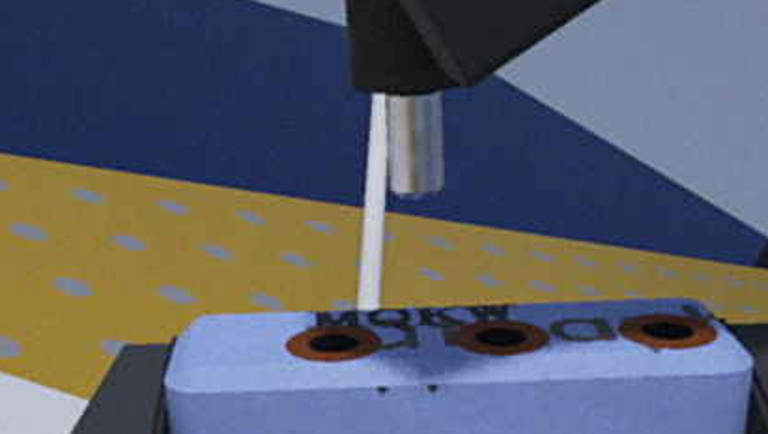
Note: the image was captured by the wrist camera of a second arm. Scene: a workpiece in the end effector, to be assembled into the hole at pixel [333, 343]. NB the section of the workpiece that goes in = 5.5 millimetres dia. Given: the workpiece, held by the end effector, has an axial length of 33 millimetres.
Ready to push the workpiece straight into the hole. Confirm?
Not yet. Swing the workpiece's tail end 2.0 deg right, pivoting on its leading end. Move the workpiece 9 mm left and 8 mm farther from the camera. Then slide it straight in.
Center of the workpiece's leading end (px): (417, 193)
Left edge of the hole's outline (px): (307, 344)
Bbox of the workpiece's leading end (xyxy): [398, 188, 436, 198]
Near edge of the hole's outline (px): (333, 353)
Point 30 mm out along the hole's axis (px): (322, 74)
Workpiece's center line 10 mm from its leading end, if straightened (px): (416, 93)
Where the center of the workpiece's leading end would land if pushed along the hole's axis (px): (419, 367)
